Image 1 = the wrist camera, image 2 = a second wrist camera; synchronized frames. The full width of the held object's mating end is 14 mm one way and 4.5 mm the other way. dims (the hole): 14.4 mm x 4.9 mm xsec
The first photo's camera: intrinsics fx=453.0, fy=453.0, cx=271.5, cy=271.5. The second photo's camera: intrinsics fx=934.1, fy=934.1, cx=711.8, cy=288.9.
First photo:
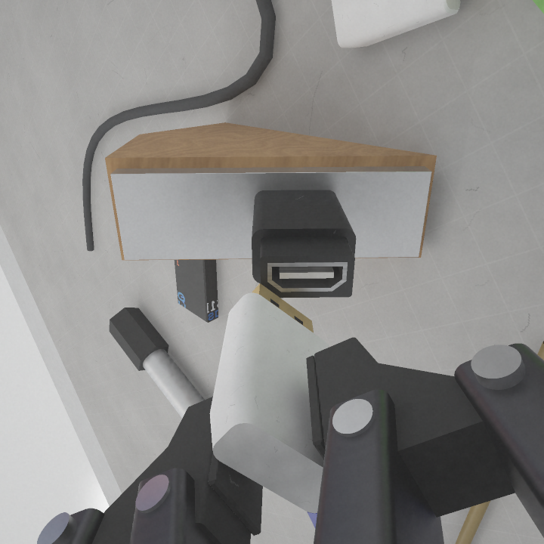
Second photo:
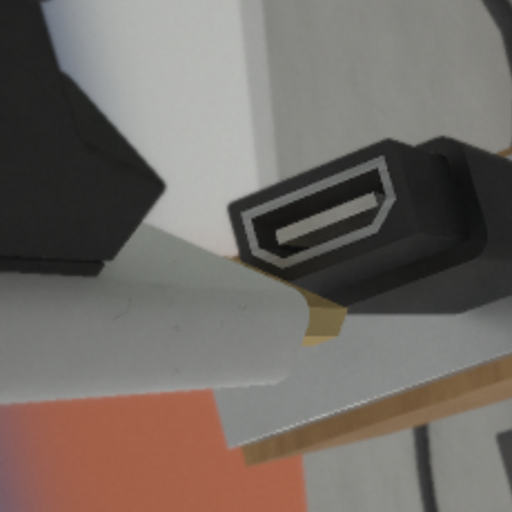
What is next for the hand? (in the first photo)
Roll the held object 39.2° anticlockwise, as seen from its tail end. Shift the held object 6 mm to the right and 6 mm toward the viewer. Then push it straight in.
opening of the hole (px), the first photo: [307, 277]
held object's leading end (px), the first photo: [279, 309]
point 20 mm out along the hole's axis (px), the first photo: [317, 332]
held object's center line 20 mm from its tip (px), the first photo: [280, 367]
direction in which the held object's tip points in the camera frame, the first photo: [0.01, -0.41, 0.91]
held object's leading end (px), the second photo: [282, 304]
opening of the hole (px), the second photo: [320, 217]
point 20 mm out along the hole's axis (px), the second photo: [151, 191]
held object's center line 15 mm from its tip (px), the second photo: [150, 299]
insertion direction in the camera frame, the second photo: [0.22, 0.02, 0.98]
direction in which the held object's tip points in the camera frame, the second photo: [0.25, 0.05, 0.97]
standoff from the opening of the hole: 1 mm
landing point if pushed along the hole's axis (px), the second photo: [289, 304]
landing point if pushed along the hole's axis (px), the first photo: [279, 306]

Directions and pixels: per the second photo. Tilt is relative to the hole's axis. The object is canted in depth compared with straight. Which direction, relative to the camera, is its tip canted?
Toward the camera
